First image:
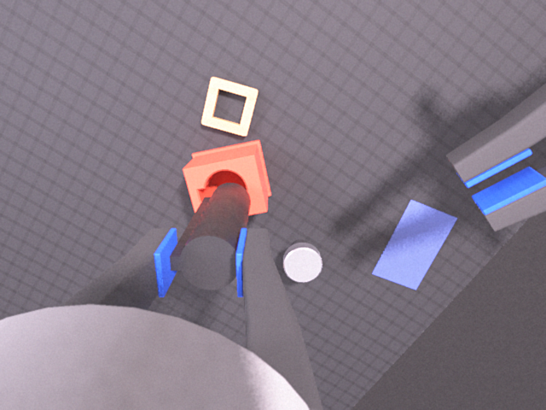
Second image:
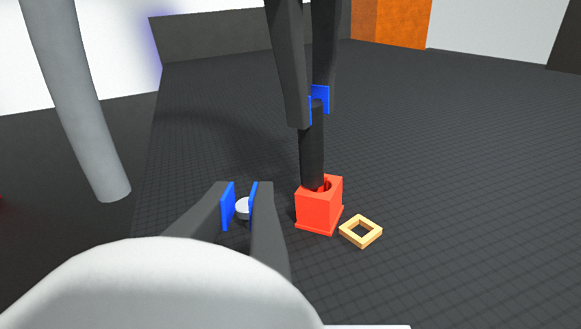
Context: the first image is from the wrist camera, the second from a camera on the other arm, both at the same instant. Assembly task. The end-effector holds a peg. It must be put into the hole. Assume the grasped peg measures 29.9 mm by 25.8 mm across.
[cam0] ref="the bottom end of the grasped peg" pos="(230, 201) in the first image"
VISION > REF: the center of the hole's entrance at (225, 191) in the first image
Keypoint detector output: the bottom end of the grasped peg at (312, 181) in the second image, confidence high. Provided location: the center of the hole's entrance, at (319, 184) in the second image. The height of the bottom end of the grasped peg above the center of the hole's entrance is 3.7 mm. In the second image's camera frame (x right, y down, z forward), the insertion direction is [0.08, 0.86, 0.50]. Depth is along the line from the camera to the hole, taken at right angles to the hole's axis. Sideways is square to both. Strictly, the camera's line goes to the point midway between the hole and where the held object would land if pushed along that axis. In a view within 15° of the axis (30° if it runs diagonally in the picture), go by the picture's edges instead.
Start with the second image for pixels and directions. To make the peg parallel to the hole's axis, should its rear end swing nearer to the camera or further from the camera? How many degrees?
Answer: 0°
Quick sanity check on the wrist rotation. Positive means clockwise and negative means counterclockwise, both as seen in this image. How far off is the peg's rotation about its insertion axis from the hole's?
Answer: 11°
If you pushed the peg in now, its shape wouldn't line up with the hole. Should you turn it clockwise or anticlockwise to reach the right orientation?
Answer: Turn it anticlockwise.
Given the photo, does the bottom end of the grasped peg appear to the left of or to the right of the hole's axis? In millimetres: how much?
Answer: 7 mm left
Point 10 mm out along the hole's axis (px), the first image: (223, 195)
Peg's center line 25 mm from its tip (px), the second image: (311, 162)
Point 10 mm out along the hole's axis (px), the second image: (318, 177)
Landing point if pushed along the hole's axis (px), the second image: (312, 184)
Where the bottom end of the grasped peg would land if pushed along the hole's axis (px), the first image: (231, 200)
